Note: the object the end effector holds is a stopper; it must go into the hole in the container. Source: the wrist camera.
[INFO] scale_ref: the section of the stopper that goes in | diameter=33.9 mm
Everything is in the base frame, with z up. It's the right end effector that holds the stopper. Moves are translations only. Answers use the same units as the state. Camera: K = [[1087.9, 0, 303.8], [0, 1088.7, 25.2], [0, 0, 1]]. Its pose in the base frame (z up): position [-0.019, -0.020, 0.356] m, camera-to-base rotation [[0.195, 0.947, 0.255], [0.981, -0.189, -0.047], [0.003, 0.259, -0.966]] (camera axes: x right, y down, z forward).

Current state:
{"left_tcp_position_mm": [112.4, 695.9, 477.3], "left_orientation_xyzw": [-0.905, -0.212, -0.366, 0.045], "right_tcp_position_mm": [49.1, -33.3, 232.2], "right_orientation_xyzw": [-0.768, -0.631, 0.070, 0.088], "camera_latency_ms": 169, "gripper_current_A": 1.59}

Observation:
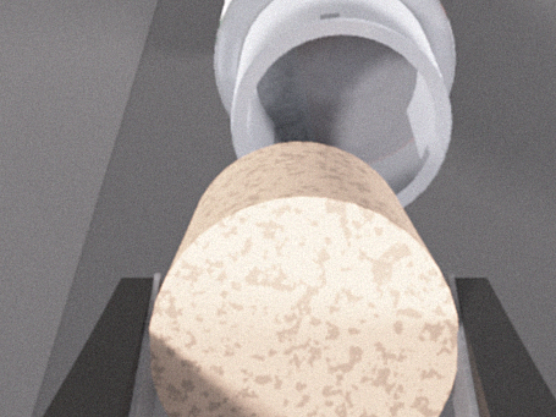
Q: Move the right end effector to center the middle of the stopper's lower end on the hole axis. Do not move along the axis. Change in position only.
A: [-0.9, 8.1, 0.0]
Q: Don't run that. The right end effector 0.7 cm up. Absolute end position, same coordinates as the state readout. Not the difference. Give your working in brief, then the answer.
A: Now at [49.1, -33.3, 232.2]
Move by [0.0, 0.0, 7.0]
x: 49.1 + 0.0 = 49.1
y: -33.3 + 0.0 = -33.3
z: 232.2 + 7.0 = 239.2
Final answer: [49.1, -33.3, 239.2]
